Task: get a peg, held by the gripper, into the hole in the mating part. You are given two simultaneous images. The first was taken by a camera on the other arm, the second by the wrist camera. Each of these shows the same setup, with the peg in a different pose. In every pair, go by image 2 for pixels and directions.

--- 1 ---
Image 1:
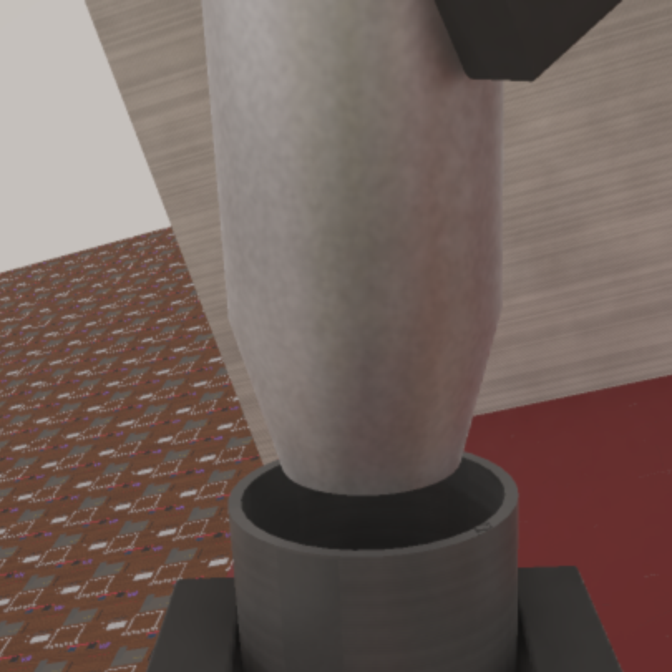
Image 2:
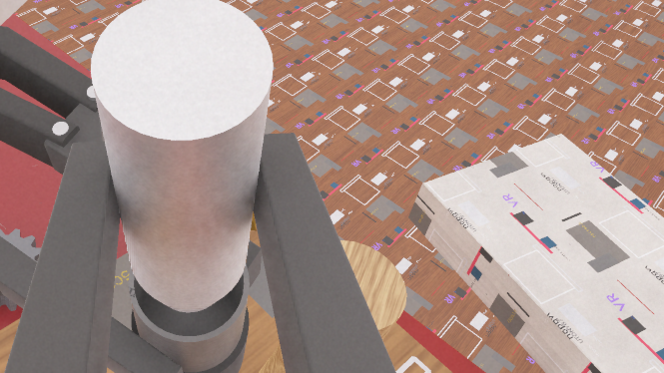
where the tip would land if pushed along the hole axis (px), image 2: (188, 280)

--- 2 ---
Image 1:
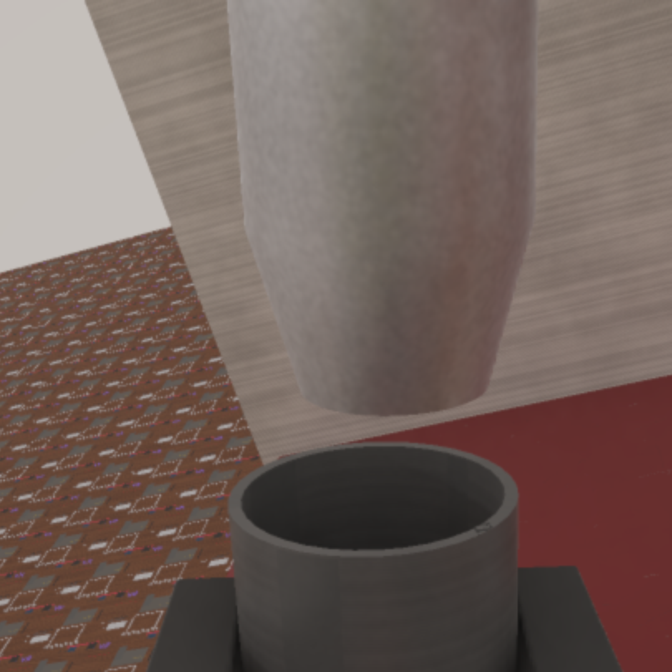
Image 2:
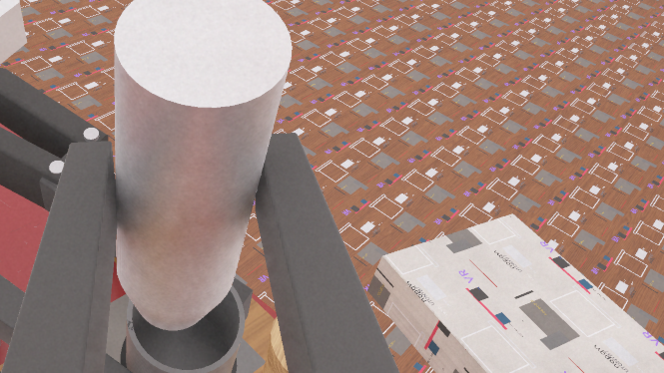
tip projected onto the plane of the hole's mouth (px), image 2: (169, 315)

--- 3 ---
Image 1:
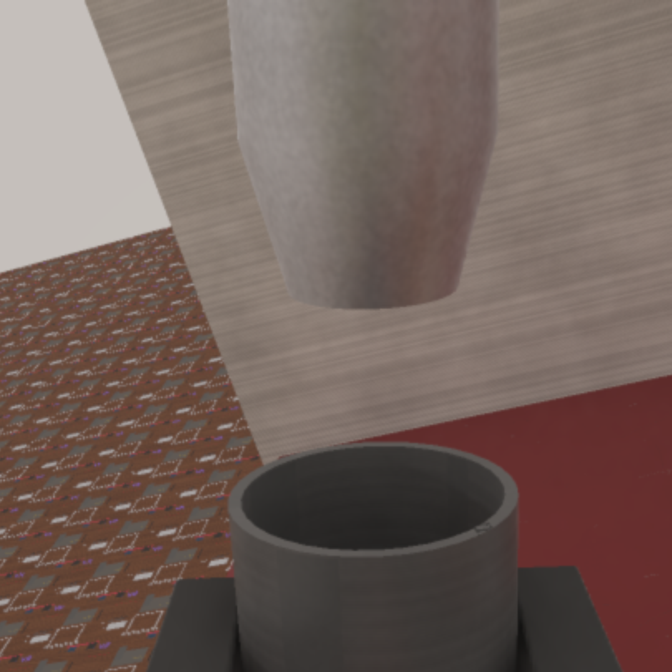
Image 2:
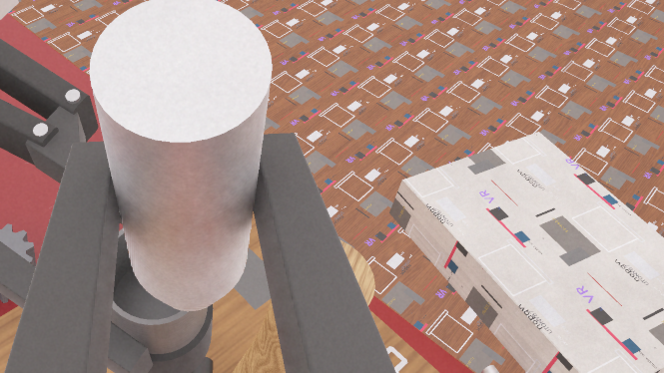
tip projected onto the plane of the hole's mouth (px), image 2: (190, 299)

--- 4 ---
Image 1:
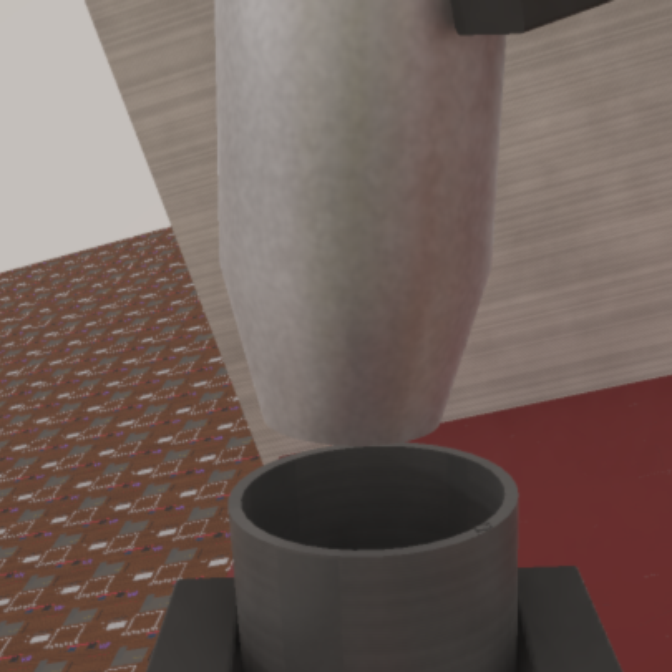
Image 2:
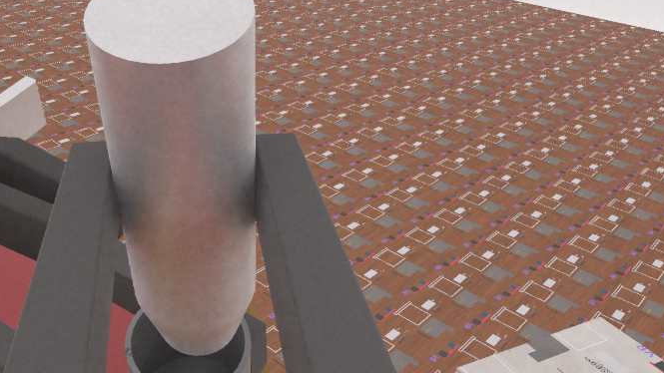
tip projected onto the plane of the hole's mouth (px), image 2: (199, 339)

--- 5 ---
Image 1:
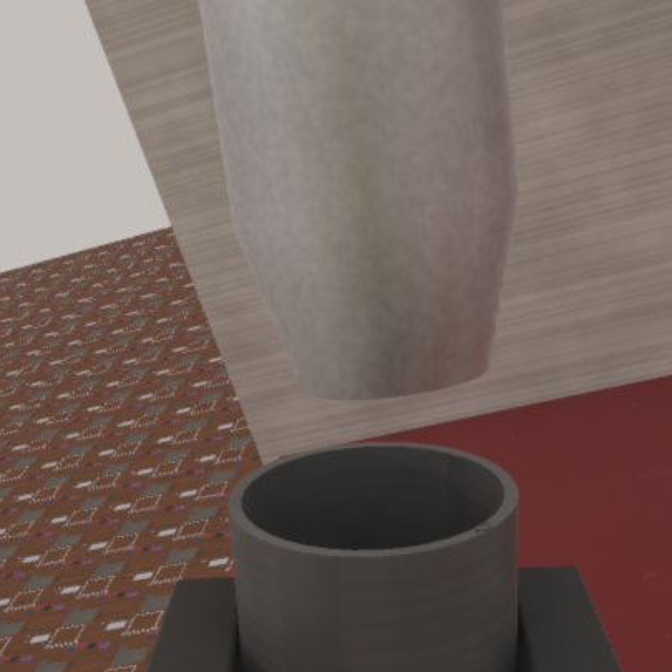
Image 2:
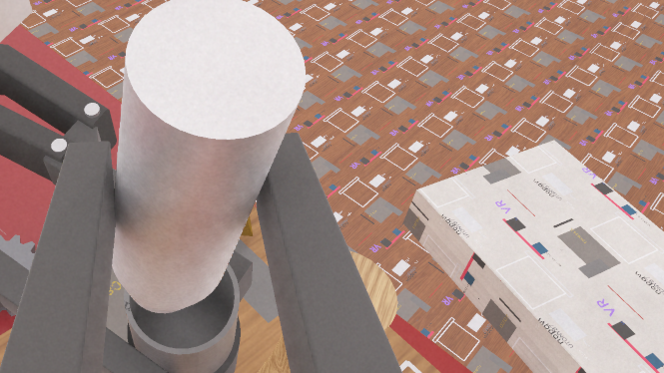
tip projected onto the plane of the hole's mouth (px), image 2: (164, 295)

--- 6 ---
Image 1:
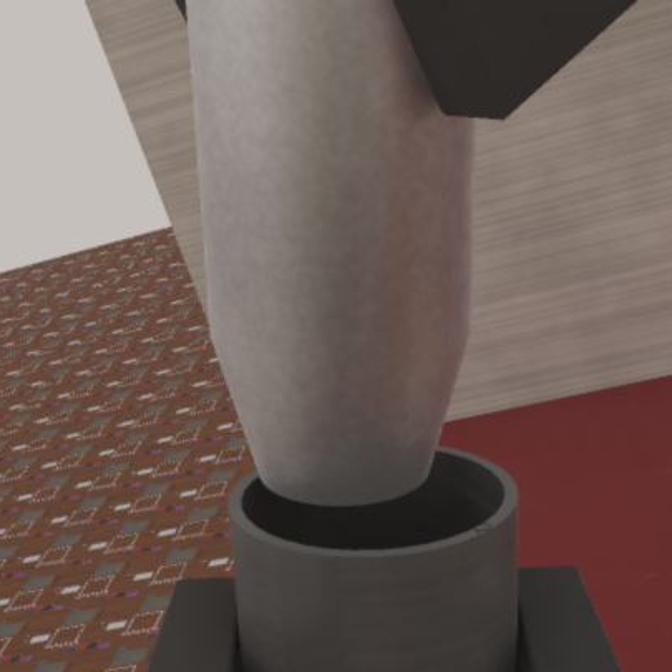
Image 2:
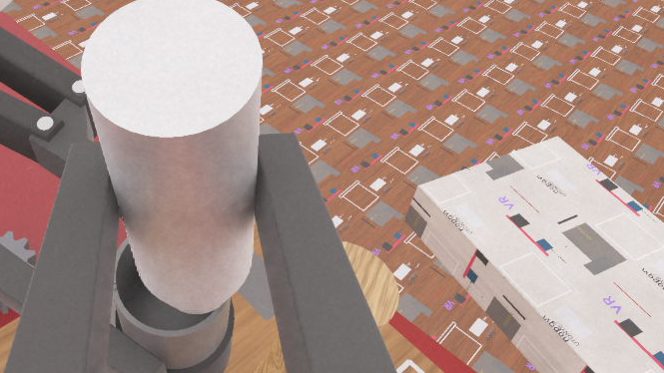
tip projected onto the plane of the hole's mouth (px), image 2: (196, 277)
